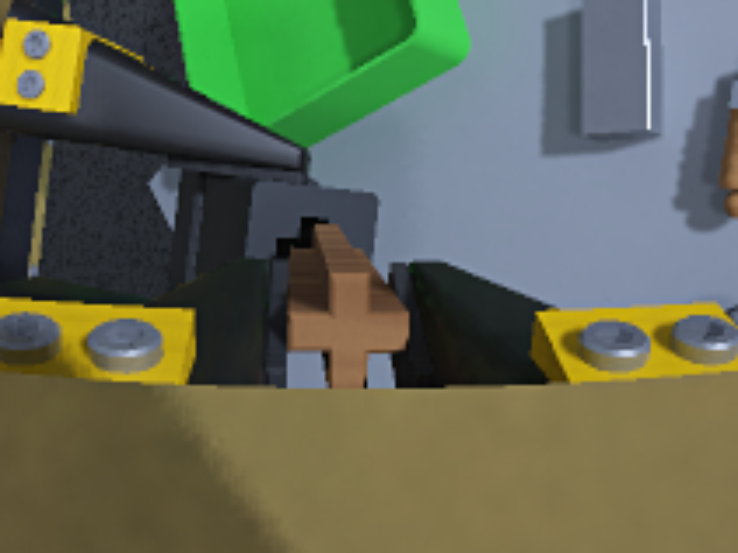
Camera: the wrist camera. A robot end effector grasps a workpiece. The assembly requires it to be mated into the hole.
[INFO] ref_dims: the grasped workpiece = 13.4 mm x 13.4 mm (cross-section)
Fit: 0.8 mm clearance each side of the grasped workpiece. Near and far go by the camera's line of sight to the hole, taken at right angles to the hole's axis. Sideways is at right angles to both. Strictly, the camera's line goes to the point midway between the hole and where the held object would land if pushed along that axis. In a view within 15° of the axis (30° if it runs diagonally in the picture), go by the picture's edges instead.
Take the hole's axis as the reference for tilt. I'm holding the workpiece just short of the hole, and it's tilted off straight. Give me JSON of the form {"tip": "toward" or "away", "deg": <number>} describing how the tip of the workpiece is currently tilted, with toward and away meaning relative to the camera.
{"tip": "away", "deg": 23}
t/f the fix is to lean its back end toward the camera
false
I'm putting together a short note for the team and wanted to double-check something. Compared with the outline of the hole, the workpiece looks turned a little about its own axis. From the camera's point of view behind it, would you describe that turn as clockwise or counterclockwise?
Counterclockwise
